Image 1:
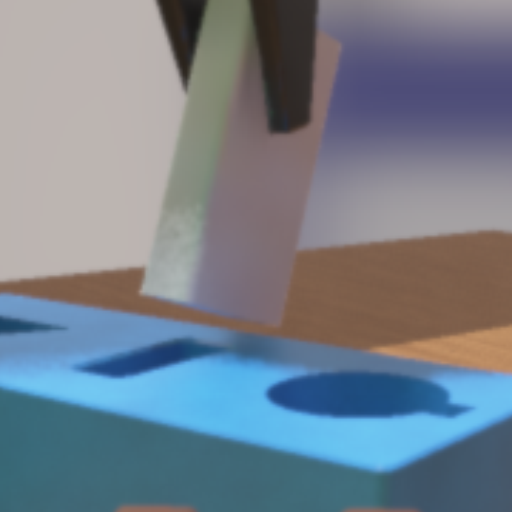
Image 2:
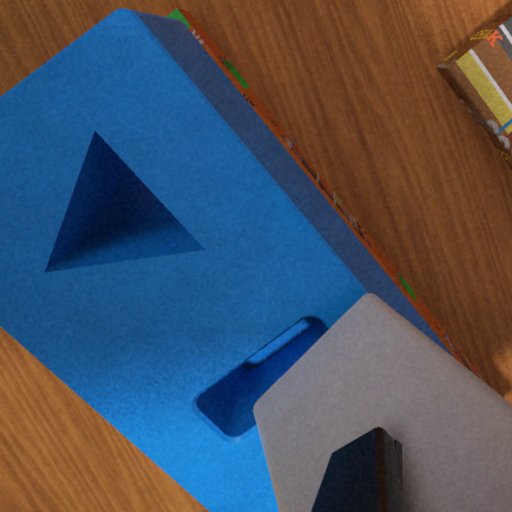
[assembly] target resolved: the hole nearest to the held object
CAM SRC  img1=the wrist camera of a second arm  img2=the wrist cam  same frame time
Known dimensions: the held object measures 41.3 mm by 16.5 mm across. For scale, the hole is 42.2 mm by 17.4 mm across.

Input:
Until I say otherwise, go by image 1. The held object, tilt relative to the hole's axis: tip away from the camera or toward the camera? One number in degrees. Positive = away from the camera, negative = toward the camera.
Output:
-13

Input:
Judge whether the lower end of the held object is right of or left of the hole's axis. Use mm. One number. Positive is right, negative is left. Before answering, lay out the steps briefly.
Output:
Tip at [212, 311], hole at [155, 356]
Gap along the axis ≈ 8.7 mm
Pushed straight in, it lands at [213, 344]
Its miss has a component of 57.8 px right
Scale that way ≈ 4.02 px/mm
Offset = 57.8 / 4.02 = 14.4 mm
Answer: 14.4

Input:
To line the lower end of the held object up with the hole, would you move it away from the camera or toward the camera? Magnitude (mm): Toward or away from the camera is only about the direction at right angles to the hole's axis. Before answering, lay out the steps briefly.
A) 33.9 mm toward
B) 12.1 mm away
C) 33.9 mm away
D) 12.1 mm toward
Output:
Image 1: tip at [212, 311], hole at [155, 356]
Image 2: tip at [331, 367], hole at [271, 380]
Let g be the gap along the axis, d the offset away from image 1's camera, and s the offset to the right in image 1
s ≈ 14.4 mm
In image 1 it looks 11.1 mm out along the axis: 0.97 g + 0.22 d - 0.01 s = 11.1
In image 2 it looks -4.3 mm out along the axis: 0.59 g - 0.8 d + 0.01 s = -4.3
Solving: g = 8.9 mm, d = 12.1 mm
Answer: D

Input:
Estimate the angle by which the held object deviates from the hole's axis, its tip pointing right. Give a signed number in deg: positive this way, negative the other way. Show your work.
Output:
Tip at [212, 311]
50 mm back along its center line: [255, 121]
If it were straight, that would be at [210, 113]
The difference has a component of 46.2 px right
At about 3.96 px/mm, that's 46.2 / 3.96 = 11.7 mm
Its tail end leans asin(11.7 / 50) = 14° that way, so its tip points left
Answer: -14

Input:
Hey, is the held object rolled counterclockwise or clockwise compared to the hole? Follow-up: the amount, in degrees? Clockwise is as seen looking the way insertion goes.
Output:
counterclockwise, 1°
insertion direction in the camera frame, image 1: [0.00, 0.99, 0.15]
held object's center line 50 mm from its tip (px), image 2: [415, 493]
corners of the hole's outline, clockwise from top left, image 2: [189, 404], [313, 313], [351, 356], [232, 444]
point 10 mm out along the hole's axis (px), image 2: [267, 405]
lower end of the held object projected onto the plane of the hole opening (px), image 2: [331, 347]

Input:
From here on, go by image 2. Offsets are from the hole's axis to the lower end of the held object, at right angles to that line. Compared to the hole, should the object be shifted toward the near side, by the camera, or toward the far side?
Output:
Toward the far side, 10.4 mm.
